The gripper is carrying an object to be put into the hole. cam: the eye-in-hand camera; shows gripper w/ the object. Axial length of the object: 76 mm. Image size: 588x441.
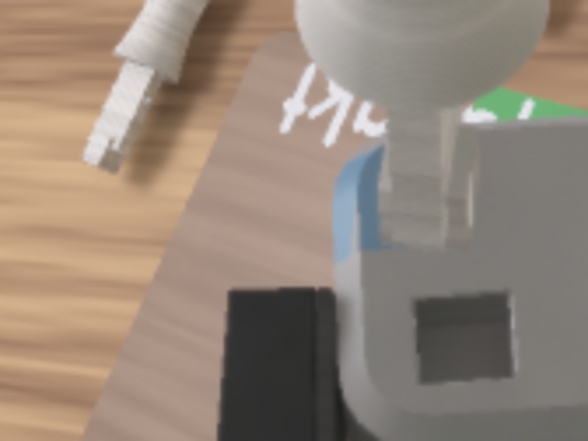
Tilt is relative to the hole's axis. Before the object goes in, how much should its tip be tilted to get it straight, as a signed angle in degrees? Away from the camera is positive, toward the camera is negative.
+2°
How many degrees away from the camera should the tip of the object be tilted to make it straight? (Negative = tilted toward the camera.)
2°
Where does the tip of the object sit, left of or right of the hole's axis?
left
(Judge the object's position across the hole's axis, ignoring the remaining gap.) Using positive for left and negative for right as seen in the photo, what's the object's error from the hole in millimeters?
+2.4 mm
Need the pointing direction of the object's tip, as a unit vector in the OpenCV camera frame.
[-0.01, 0.51, 0.86]
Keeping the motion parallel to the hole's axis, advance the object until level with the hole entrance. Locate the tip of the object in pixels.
[433, 268]
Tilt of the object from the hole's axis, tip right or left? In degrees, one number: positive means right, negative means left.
-1
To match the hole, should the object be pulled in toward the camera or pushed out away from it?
Pulled in
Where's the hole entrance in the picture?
[464, 336]
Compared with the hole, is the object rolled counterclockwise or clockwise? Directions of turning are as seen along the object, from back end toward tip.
clockwise
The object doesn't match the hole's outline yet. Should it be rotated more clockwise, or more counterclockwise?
It should be rotated more counterclockwise.
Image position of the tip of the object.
[430, 214]
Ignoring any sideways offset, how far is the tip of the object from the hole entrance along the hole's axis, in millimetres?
9.7 mm
